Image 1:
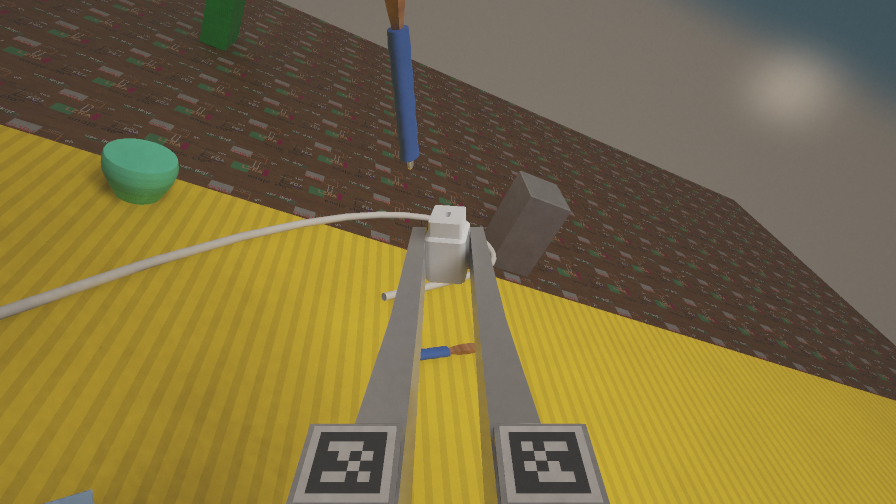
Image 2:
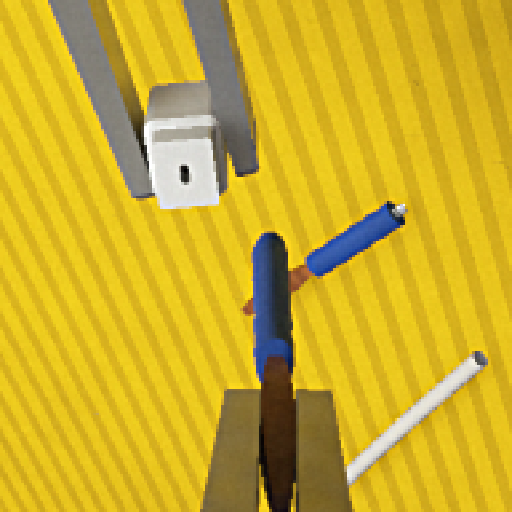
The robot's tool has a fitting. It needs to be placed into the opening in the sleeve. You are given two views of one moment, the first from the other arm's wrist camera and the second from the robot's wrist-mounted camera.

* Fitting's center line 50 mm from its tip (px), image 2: x=275, y=378
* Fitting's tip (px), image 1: x=410, y=167
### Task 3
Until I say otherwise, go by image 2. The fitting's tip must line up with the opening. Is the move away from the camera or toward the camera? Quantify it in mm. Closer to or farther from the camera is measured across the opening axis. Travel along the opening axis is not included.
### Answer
Toward, 7 mm
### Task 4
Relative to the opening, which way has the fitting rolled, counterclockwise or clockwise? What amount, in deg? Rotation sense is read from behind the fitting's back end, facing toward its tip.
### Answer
Can't tell exactly from this view: somewhere between 23 degrees clockwise and 12 degrees counterclockwise. I'd look again from closer, or from another side.
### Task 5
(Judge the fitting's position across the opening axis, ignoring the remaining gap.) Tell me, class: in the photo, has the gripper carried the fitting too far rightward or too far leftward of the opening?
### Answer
It has carried it too far rightward.
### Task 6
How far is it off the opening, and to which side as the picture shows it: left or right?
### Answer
16 mm to the right
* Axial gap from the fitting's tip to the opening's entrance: 12 mm
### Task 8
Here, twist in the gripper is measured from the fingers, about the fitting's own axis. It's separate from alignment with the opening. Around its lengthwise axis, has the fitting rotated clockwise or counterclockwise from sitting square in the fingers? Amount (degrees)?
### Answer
Can't tell exactly from this view: somewhere between 31 degrees clockwise and 4 degrees counterclockwise. A closer look or another angle would help.
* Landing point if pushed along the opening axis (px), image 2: x=268, y=214
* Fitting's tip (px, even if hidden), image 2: x=269, y=247
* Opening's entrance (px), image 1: x=447, y=214
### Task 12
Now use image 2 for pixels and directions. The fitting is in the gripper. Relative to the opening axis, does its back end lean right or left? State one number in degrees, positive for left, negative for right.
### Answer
0
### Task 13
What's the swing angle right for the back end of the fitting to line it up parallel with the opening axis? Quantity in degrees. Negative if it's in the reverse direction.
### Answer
0
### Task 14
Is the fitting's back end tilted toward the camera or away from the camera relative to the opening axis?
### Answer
Toward
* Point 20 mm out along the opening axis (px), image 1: x=447, y=159
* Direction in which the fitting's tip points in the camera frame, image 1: [0.04, 0.79, 0.61]
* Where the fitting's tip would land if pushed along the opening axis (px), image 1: x=412, y=199
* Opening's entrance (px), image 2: x=185, y=174
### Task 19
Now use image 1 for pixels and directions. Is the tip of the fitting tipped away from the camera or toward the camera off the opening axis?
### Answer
Away
